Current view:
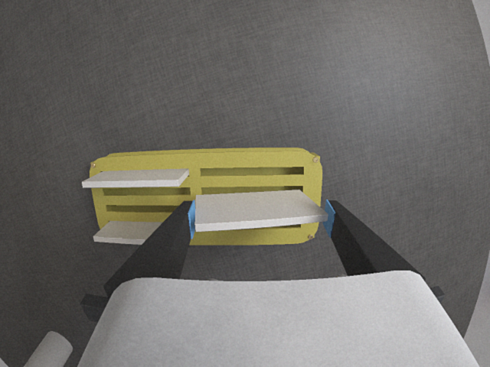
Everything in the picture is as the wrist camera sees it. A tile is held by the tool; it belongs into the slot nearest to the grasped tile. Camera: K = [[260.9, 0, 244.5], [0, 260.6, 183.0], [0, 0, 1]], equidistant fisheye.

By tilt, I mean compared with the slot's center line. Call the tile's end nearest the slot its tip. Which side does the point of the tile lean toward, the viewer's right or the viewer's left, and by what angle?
The viewer's left, 10°
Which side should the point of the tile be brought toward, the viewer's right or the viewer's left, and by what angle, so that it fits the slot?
The viewer's right, 10°
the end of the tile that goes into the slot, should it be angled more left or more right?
right
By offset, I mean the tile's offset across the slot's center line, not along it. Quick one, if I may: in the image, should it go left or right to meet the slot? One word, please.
right
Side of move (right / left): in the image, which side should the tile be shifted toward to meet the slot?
Right
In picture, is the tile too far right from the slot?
No
